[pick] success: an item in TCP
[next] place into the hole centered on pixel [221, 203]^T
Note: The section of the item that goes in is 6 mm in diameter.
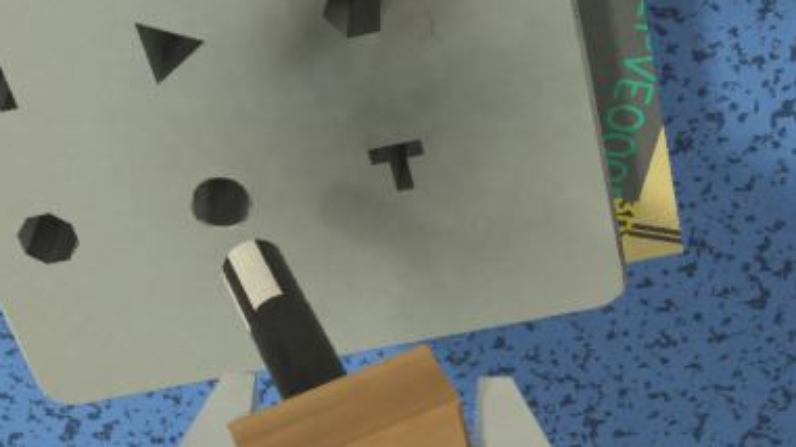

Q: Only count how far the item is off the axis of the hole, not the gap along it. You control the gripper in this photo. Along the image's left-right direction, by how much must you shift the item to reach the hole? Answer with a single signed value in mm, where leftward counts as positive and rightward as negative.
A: +4.3 mm
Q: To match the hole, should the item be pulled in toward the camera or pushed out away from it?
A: Pushed out
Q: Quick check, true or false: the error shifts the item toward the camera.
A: True
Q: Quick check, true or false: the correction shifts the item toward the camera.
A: False
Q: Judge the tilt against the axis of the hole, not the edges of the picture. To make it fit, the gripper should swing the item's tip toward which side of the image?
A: Right
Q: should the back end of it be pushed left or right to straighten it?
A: left
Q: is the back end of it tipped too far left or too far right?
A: right
